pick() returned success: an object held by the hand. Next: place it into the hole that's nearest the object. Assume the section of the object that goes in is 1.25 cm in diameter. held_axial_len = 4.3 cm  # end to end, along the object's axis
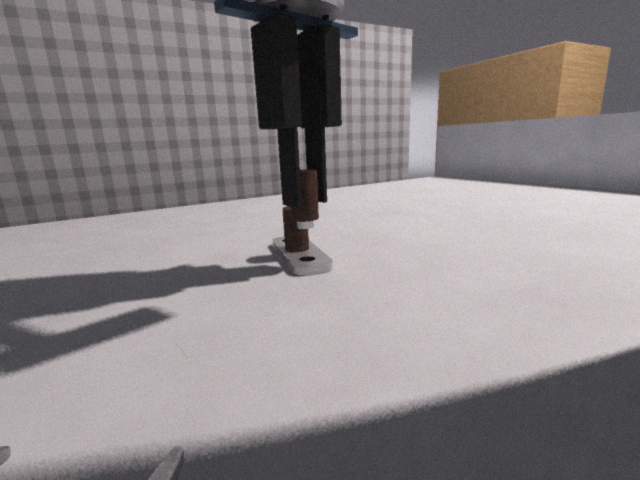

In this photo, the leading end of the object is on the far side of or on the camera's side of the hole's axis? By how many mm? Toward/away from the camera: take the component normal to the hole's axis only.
Can't tell exactly from this view: probably between 2.0 mm to the camera's side and 8.0 mm to the far side. I'd look again from closer, or from another side.
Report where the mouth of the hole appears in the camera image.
(307, 258)
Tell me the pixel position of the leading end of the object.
(305, 227)
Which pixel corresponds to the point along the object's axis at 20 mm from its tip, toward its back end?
(304, 201)
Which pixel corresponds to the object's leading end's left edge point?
(297, 227)
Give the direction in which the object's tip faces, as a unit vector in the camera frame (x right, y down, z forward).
[0.05, 0.96, 0.27]
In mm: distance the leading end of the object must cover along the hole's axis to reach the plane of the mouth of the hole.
25.5 mm
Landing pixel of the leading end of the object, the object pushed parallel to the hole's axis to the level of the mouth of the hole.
(307, 258)
